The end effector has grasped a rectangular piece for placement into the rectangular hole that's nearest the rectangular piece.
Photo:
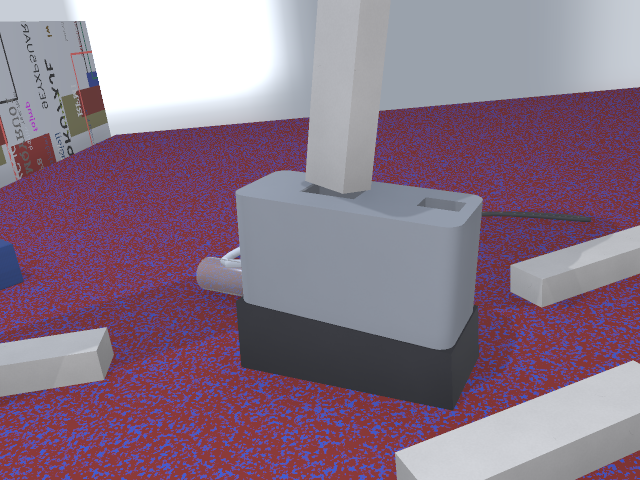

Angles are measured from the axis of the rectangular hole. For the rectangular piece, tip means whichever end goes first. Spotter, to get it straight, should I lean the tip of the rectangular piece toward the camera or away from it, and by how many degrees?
Away from the camera, 4°

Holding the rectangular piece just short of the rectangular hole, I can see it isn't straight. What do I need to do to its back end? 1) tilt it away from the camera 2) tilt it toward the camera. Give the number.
2

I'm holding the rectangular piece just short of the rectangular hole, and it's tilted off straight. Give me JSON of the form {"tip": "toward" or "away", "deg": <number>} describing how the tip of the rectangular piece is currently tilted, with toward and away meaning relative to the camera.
{"tip": "toward", "deg": 4}

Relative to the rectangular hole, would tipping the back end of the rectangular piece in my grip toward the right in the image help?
No

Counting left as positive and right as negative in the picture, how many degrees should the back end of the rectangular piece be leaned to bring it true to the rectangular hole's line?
5°

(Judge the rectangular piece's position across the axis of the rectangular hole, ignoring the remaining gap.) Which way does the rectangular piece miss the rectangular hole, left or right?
right
